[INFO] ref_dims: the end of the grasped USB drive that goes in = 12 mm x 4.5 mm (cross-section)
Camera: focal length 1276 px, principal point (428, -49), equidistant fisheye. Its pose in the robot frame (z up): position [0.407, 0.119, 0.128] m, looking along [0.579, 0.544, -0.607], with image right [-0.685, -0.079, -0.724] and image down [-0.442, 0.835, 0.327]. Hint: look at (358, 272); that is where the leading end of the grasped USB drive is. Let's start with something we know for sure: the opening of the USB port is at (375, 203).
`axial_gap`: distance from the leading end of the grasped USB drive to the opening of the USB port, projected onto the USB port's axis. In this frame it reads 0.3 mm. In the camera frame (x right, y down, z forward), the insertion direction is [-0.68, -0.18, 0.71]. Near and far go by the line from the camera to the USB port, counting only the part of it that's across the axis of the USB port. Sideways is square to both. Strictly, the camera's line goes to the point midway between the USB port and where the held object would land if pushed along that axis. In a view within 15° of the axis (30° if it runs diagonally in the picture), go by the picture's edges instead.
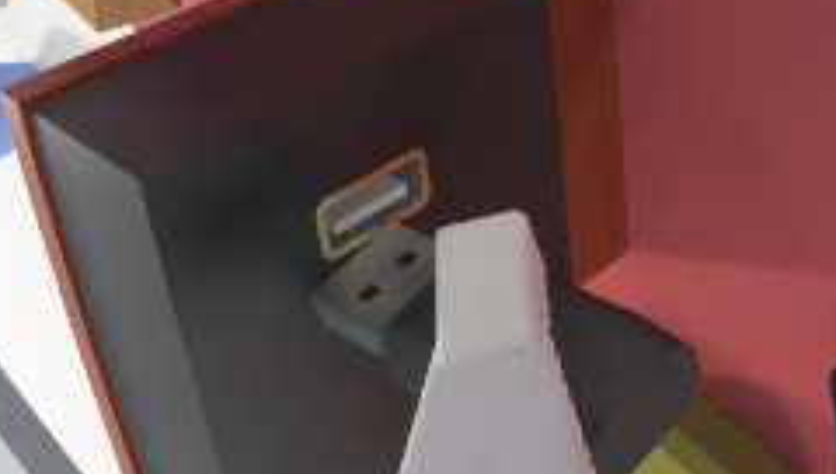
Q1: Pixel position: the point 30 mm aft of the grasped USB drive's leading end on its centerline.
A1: (583, 385)
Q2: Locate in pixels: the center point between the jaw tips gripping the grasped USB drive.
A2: (515, 315)
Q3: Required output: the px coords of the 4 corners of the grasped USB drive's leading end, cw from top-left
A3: (308, 294), (392, 220), (405, 251), (324, 325)
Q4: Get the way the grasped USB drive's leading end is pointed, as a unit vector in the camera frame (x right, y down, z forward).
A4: [-0.68, -0.15, 0.72]
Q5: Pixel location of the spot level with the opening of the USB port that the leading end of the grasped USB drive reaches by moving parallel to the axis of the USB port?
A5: (356, 271)
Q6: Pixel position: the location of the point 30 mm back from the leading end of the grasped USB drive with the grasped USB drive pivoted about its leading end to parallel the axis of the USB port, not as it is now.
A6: (583, 393)
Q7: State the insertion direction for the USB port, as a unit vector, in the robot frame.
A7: [0.96, 0.29, 0.00]
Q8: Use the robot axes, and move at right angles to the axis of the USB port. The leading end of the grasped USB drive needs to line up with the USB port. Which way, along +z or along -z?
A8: -z
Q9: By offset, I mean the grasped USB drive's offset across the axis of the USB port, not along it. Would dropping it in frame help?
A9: No
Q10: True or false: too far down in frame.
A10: True
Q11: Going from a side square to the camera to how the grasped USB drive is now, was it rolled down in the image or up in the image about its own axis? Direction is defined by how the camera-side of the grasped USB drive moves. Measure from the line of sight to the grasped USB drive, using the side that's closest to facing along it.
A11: Up
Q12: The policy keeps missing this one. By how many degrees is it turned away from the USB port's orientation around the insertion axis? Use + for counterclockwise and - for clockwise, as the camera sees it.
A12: 13°
